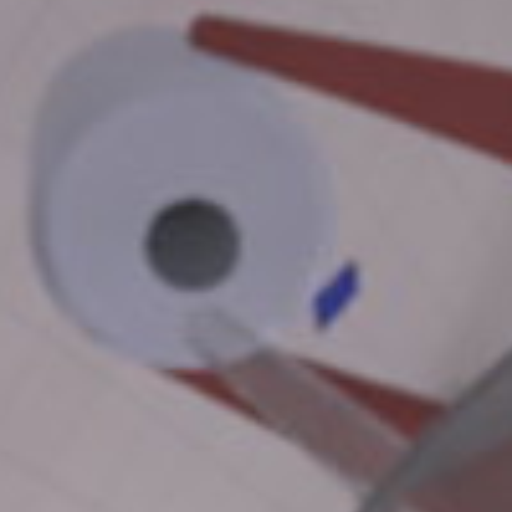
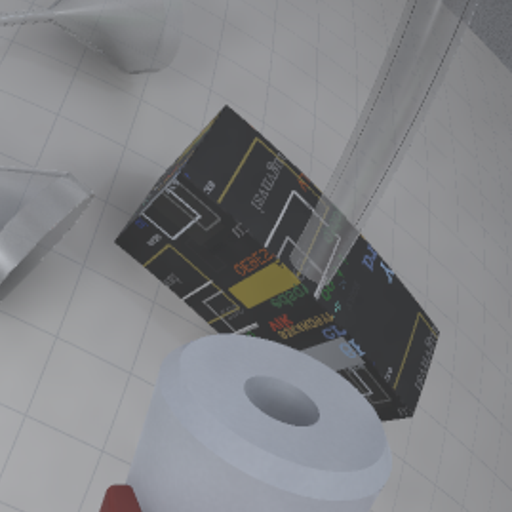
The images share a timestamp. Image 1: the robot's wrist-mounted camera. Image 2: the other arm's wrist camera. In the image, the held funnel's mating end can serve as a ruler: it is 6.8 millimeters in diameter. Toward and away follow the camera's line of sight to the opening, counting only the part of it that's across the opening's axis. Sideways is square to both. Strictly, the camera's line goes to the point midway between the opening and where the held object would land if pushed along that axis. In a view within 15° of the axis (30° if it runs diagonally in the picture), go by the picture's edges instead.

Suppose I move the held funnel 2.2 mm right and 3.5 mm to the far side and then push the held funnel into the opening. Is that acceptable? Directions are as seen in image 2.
No. Swing the held funnel's tail end 13 degrees left and 6 degrees to the far side, pivoting on its leading end. Then make that move, and guide it straight in.
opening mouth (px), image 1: (193, 245)
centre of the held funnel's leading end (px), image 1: (207, 329)
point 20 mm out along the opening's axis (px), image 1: (210, 294)
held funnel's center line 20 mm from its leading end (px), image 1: (280, 388)
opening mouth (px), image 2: (282, 399)
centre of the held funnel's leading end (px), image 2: (309, 269)
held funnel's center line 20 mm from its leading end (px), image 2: (390, 119)
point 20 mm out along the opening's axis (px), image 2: (331, 259)
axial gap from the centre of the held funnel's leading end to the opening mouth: 18.7 mm
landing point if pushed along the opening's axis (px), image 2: (262, 404)
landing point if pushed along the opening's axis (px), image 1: (191, 280)
